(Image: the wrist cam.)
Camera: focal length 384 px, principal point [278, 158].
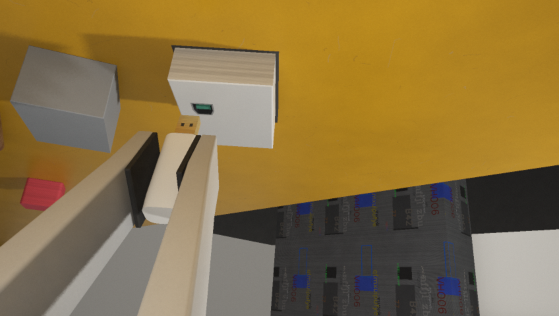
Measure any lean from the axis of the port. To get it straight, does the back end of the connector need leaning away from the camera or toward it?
Away from the camera
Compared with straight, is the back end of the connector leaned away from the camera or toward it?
Toward the camera
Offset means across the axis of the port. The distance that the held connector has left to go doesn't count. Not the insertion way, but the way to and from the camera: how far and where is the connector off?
3.0 mm too close to the camera
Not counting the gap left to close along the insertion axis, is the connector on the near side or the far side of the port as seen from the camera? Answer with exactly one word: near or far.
near
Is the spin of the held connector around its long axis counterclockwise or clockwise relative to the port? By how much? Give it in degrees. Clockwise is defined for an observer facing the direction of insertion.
Counterclockwise, 1 deg
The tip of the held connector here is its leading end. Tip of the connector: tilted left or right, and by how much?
Right by 4°
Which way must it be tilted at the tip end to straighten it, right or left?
left
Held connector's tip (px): [191, 121]
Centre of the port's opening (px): [203, 109]
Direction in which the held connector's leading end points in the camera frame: [0.06, -0.77, 0.63]
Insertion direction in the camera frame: [0.07, -0.89, 0.45]
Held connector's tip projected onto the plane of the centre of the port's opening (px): [194, 103]
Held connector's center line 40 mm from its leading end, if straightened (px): [173, 211]
